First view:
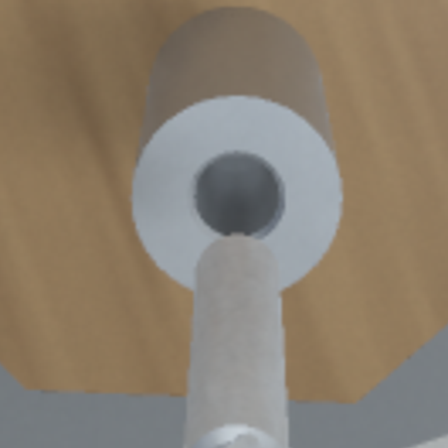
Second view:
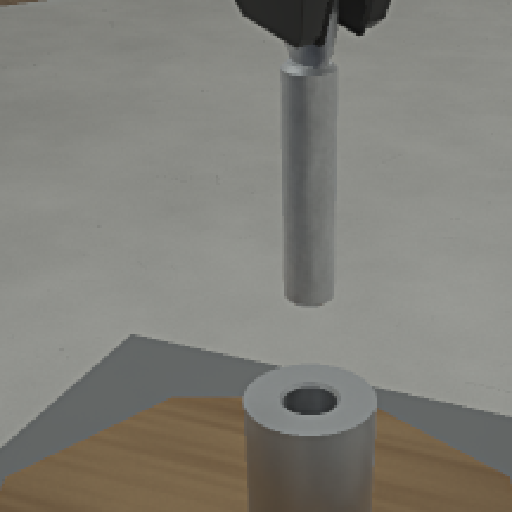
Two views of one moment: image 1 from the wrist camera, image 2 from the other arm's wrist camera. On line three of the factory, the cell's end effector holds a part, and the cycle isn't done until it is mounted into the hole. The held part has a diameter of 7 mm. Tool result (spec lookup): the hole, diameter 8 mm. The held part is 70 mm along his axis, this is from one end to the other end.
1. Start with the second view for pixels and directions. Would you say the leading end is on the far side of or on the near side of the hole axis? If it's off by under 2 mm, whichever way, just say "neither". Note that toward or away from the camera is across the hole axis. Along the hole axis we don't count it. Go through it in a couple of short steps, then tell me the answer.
The second view: leading end at [309, 297], hole at [310, 398]
The first view: leading end at [237, 271], hole at [236, 198]
Let g be the gap along the axis, d the offset away from the second view's camera, and s the offset to the right in the second view
s ≈ -0.1 mm
In the second view it looks 13.8 mm out along the axis: 0.84 g + 0.54 d = 13.8
In the first view it looks 5.8 mm out along the axis: 0.36 g - 0.62 d + 0.7 s = 5.8
Solving: g = 16.4 mm, d = 0.1 mm
=> neither
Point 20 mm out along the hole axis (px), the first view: [237, 291]
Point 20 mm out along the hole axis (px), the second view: [310, 273]
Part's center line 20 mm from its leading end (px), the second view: [309, 156]
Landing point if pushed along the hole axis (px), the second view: [309, 397]
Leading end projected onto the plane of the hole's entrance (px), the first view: [236, 197]
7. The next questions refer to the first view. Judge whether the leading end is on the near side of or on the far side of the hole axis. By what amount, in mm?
0.1 mm to the near side
